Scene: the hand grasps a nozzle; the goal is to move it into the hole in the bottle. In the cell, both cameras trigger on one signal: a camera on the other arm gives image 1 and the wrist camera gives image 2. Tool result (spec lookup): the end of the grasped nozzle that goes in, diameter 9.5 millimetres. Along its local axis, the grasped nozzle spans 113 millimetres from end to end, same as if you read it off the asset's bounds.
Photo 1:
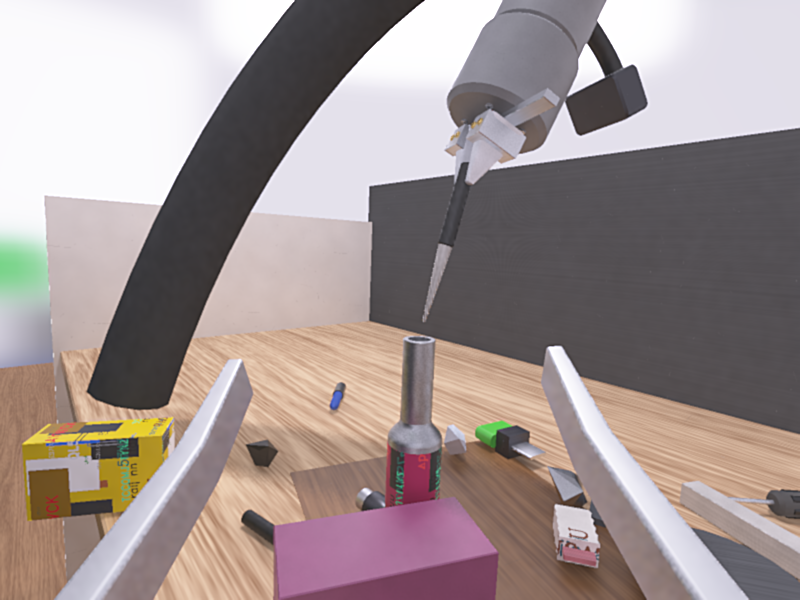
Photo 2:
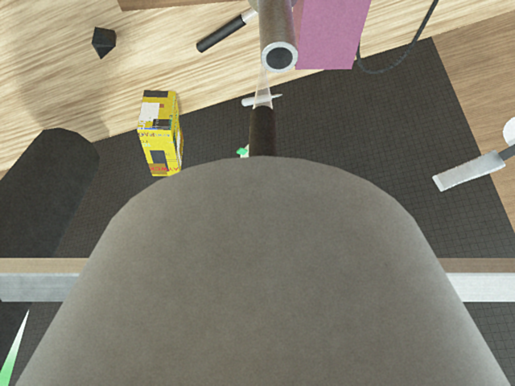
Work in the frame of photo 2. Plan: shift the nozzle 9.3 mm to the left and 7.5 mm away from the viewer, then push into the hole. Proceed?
No. That move goes the wrong way. Tilt the nozzle's back end 16 deg away from the viewer, pivoting on its tip. Move the nozzle 9.3 mm to the right and 7.5 mm away from the viewer. Then guide it straight in.
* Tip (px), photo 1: x=423, y=321
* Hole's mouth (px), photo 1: x=419, y=339
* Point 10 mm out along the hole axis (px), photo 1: x=420, y=324
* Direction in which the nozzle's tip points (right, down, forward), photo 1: [-0.28, 0.96, -0.01]
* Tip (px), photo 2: x=262, y=61
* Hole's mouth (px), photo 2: x=279, y=58
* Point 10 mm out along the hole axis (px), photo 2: x=280, y=70
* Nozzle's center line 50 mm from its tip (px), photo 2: x=262, y=109
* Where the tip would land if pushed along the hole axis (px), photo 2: x=262, y=49
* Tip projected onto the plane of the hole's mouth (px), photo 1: x=423, y=335
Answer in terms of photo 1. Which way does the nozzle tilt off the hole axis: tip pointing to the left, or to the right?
Left
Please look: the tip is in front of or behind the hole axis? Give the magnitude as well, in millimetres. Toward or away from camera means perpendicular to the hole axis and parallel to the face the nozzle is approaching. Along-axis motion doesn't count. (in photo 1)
Behind, 11.7 mm
